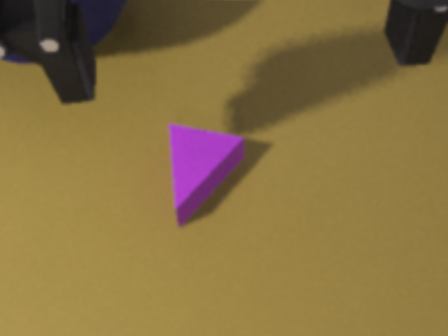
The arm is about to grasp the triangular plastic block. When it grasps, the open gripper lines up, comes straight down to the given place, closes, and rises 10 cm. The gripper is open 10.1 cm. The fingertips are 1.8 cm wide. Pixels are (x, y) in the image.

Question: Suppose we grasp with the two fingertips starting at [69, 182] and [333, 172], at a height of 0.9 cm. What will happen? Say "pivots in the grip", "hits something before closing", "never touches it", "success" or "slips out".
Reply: success
